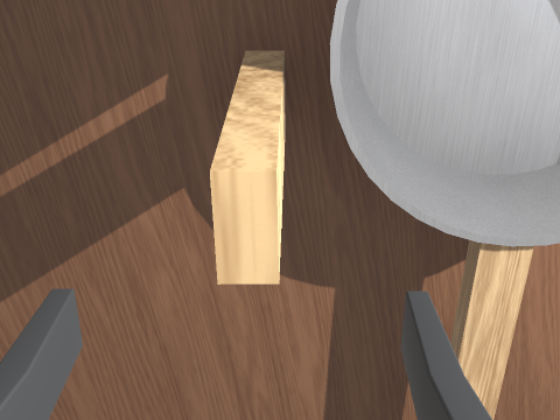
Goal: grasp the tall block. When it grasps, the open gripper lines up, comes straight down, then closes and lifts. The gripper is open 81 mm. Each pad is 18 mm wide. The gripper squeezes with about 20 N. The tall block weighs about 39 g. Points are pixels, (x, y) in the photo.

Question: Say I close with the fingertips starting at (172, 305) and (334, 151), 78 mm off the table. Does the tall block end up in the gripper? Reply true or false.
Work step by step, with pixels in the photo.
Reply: Way in: clear.
The fingers overlap it by 40 mm from their tips.
They only catch its edge, so the first finger pushes it aside.
Answer: false
